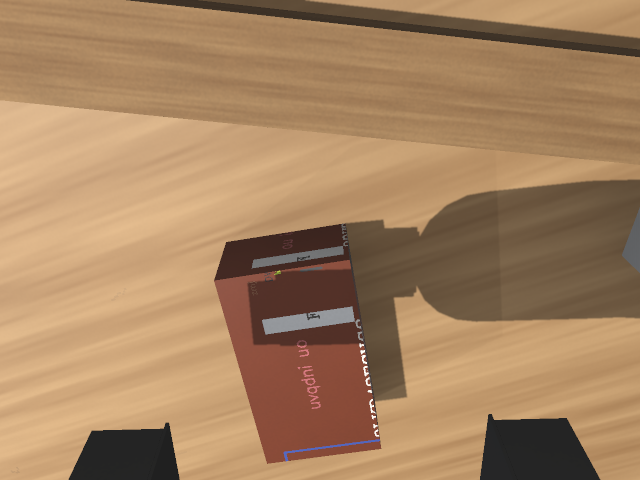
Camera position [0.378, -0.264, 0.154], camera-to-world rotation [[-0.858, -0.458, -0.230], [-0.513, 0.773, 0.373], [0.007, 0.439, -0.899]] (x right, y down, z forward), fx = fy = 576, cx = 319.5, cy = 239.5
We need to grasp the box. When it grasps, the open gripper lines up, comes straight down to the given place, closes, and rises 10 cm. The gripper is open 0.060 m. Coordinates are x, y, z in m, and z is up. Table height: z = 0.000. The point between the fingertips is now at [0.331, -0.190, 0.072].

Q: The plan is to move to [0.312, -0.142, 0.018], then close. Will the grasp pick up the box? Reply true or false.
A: true
